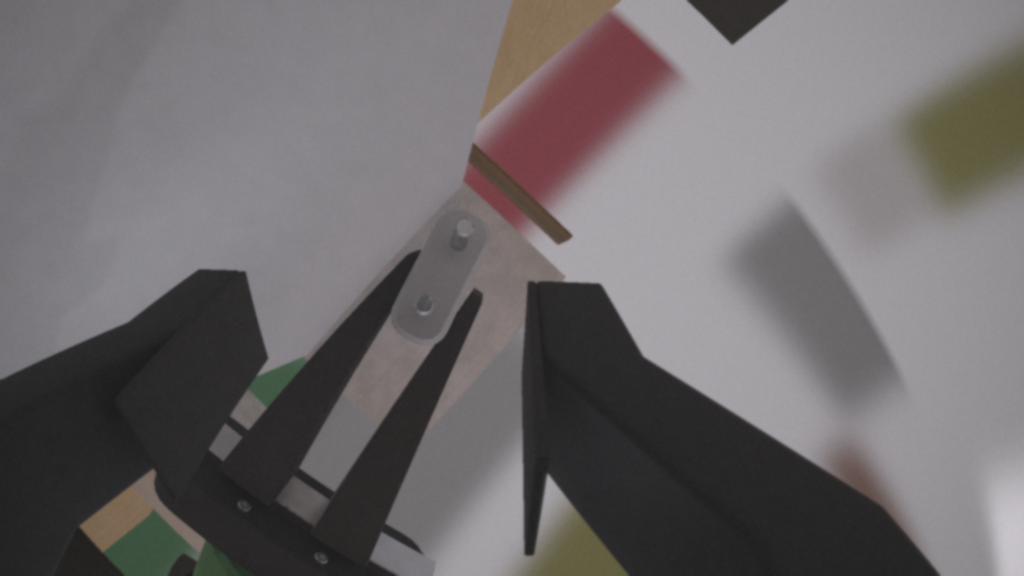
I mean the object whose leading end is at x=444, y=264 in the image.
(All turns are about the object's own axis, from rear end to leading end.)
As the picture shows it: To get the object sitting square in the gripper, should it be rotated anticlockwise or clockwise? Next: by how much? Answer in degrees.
8° clockwise
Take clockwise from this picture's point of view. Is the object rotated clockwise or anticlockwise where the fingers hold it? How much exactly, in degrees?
8° anticlockwise
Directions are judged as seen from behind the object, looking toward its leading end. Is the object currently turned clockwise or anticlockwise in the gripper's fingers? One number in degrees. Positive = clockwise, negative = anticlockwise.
8
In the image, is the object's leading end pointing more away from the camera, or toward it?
toward
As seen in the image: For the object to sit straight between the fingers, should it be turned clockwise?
yes
